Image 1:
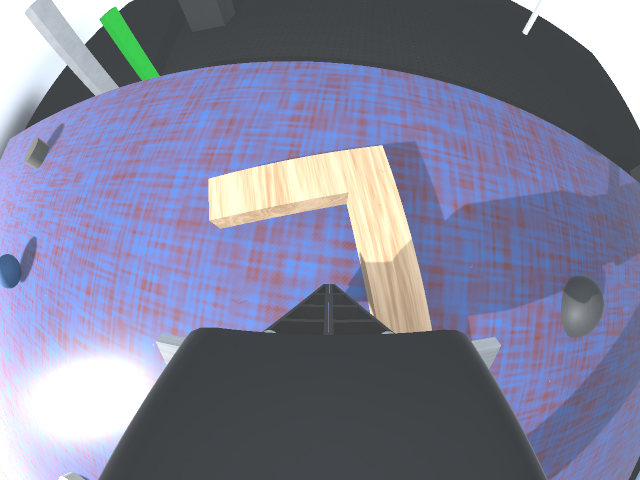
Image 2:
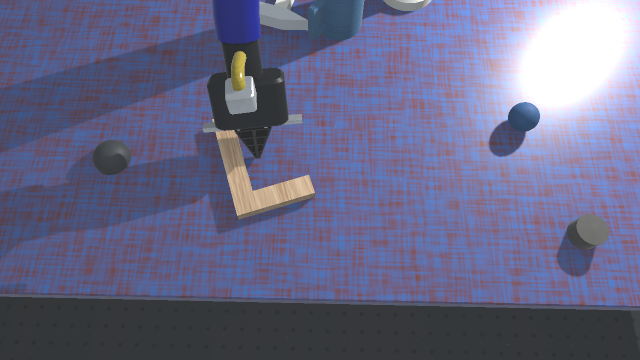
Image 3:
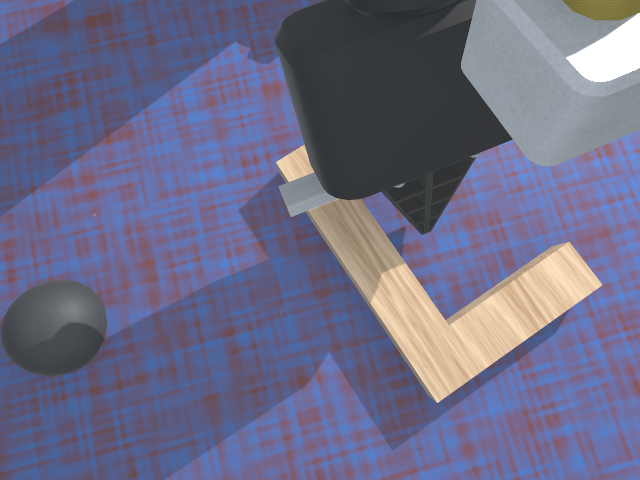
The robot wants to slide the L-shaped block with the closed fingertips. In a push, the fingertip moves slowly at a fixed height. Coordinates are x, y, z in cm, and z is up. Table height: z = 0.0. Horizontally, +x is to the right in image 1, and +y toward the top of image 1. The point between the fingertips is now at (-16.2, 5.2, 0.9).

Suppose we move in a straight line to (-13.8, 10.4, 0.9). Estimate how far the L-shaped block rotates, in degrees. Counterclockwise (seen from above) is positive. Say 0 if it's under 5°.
0

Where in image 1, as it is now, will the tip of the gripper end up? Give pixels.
(372, 198)

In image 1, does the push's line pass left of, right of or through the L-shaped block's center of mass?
Through it

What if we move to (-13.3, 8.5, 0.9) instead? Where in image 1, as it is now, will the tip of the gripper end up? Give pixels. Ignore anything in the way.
(383, 231)

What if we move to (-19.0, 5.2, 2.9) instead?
(262, 295)
